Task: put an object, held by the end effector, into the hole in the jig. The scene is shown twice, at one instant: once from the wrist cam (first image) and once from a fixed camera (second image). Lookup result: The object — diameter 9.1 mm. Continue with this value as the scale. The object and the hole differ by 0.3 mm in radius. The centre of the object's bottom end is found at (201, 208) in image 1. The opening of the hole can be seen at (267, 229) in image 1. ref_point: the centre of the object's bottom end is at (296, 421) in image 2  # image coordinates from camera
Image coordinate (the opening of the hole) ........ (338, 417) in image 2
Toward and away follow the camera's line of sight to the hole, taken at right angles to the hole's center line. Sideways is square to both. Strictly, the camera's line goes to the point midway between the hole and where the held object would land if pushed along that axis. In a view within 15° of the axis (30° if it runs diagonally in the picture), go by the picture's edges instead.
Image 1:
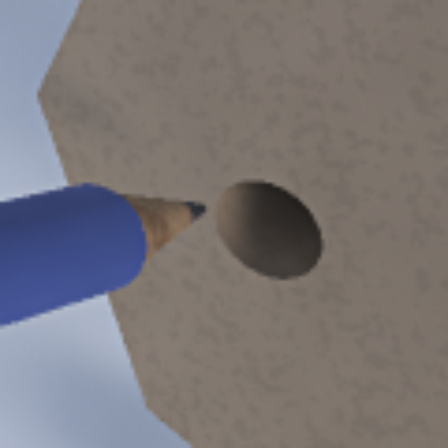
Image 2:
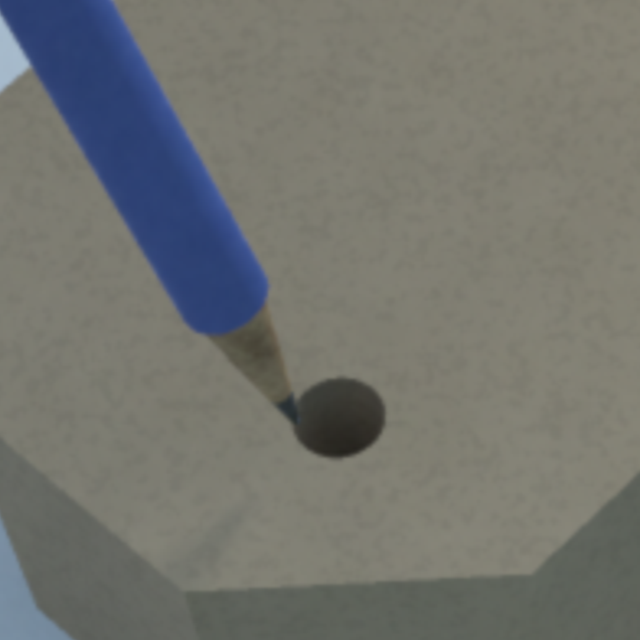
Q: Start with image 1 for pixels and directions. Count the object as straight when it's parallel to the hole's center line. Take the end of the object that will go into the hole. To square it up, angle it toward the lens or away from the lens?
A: Toward the lens
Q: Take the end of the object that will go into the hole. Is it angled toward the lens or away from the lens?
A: Away from the lens
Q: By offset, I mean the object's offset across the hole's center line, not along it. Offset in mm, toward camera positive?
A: -0.7 mm
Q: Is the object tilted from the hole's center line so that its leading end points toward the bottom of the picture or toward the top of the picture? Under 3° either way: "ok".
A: down
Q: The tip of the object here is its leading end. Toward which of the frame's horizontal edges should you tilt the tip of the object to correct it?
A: Toward the top edge
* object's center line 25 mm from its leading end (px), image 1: (59, 246)
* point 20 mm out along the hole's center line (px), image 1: (152, 316)
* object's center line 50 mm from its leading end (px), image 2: (96, 77)
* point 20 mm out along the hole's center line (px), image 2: (313, 305)
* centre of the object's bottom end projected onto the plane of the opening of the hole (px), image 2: (301, 443)
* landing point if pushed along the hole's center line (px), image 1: (224, 192)
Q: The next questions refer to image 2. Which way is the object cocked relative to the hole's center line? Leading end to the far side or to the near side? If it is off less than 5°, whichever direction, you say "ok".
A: near side
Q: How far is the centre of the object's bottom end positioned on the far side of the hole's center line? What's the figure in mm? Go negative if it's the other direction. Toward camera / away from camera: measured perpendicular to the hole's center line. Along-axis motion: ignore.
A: -2.1
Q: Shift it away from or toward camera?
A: Away
